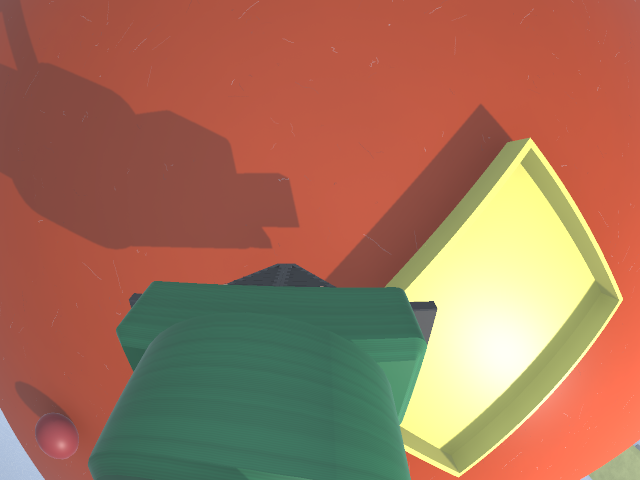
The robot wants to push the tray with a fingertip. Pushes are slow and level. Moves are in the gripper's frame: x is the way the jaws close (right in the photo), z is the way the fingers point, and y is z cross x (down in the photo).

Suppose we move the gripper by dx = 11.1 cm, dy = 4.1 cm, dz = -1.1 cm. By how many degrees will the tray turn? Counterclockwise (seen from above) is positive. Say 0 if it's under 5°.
0
